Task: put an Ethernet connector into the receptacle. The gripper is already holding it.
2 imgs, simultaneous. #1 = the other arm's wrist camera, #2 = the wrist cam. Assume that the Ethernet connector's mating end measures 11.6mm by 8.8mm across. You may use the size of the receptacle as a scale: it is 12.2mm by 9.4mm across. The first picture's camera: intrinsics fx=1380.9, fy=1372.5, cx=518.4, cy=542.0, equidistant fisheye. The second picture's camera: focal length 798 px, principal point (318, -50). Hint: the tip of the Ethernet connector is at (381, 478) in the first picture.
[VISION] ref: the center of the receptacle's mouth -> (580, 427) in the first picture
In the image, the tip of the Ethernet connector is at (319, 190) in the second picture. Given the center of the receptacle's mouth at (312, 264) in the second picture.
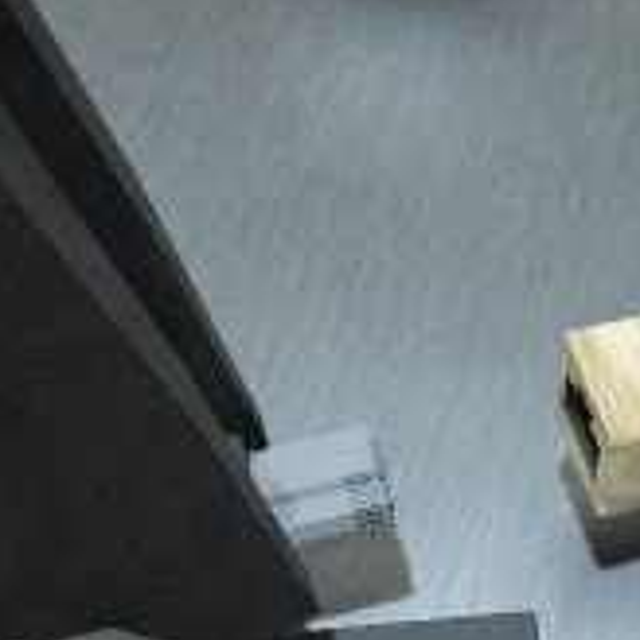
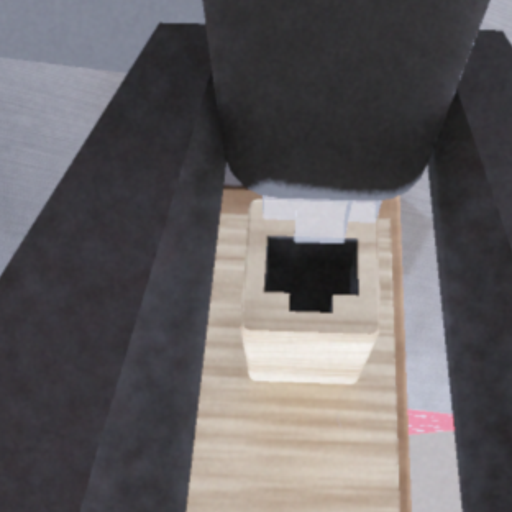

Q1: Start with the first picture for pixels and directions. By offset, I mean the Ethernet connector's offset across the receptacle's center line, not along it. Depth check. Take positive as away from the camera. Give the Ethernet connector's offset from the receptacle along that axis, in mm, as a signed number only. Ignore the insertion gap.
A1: +1
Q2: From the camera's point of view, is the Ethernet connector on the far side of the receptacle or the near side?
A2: The far side
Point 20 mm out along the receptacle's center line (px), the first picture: (421, 464)
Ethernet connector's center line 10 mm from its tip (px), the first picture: (299, 498)
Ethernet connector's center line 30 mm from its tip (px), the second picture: (335, 48)
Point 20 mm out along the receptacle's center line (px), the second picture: (317, 213)
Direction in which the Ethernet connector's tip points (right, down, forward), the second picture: [-0.04, 0.60, 0.80]
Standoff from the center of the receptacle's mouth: 25 mm
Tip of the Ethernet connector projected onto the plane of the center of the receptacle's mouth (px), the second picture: (312, 258)
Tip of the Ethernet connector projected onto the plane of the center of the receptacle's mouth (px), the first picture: (580, 430)
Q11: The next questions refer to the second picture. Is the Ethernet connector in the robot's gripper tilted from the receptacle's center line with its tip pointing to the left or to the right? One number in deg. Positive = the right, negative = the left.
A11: 0
